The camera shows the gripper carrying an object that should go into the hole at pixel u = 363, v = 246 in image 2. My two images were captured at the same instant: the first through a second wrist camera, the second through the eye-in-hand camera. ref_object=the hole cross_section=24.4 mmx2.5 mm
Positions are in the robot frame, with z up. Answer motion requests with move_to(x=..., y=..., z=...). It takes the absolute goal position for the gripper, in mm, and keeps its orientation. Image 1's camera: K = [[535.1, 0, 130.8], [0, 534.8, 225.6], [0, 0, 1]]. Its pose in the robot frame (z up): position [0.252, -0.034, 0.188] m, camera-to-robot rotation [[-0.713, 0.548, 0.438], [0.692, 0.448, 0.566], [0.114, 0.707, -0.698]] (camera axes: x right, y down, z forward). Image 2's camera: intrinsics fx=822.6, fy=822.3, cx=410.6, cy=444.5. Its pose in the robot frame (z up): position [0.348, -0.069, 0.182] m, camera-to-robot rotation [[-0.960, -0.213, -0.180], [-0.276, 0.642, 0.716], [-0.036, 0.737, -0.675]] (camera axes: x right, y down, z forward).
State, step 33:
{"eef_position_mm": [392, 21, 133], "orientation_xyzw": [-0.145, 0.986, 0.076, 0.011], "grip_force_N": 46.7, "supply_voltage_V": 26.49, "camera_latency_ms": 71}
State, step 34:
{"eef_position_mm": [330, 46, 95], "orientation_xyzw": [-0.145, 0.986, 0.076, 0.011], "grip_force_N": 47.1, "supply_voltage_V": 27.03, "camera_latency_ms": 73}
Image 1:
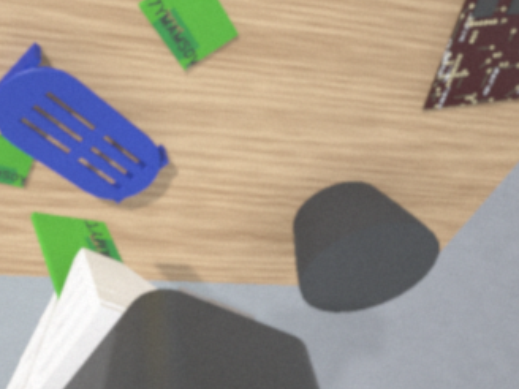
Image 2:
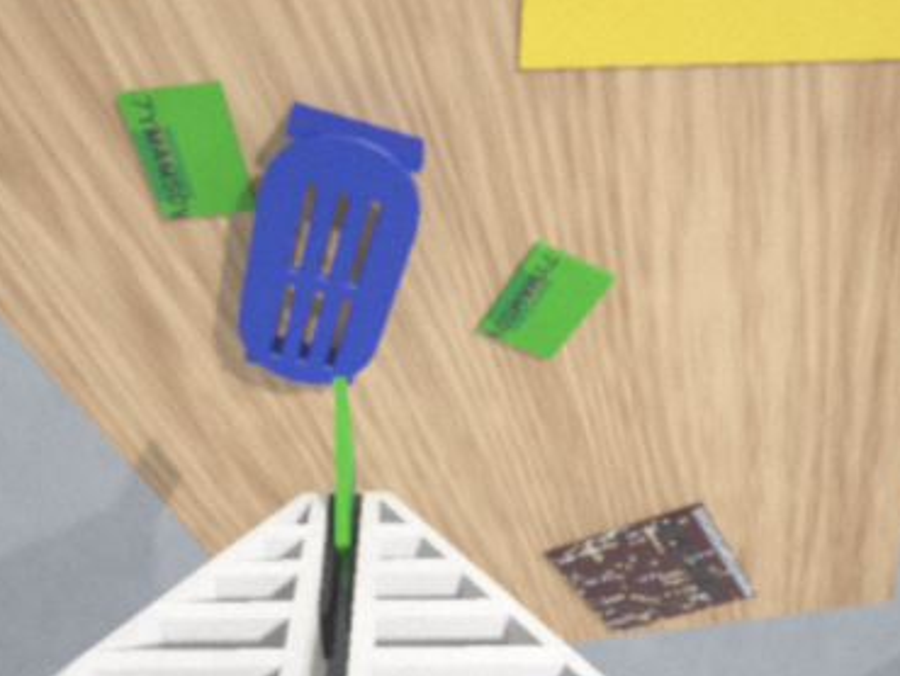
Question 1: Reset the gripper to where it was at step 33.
move_to(x=392, y=21, z=133)
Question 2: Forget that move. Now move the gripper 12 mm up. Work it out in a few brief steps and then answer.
Now at [330, 46, 95]
Move by [0, 0, 12]
x: 330 + 0 = 330
y: 46 + 0 = 46
z: 95 + 12 = 107
Answer: move_to(x=330, y=46, z=107)
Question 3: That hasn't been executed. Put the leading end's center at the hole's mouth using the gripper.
move_to(x=330, y=50, z=34)
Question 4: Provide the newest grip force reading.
47.1 N
